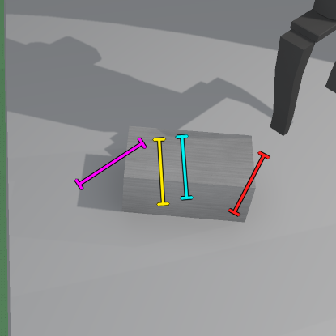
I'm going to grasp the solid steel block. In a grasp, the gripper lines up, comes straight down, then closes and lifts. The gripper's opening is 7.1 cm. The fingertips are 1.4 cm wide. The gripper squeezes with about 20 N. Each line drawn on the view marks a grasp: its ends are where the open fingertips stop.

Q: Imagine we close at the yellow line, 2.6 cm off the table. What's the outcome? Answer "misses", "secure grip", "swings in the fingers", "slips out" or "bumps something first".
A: swings in the fingers
